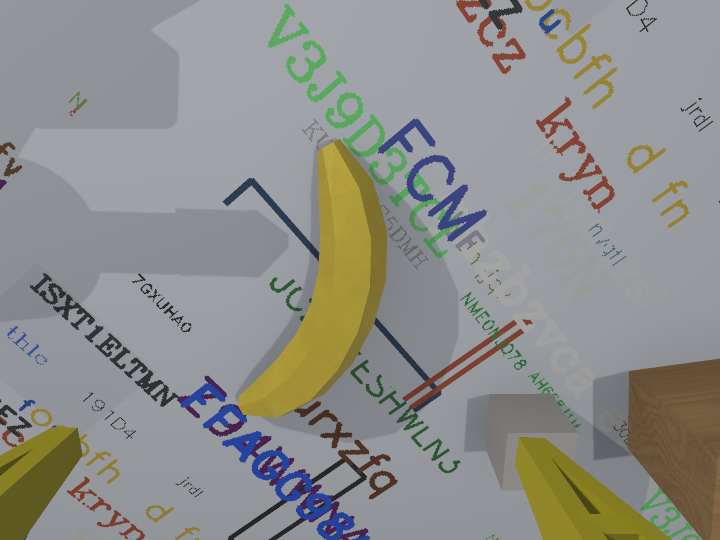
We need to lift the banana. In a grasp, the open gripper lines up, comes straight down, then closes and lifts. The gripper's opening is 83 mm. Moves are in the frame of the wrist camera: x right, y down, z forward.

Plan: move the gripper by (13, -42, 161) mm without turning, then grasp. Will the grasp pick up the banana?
Yes.

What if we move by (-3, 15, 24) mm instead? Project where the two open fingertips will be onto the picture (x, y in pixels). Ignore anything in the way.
(126, 467) and (470, 474)

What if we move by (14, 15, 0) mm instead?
(152, 519) and (588, 528)
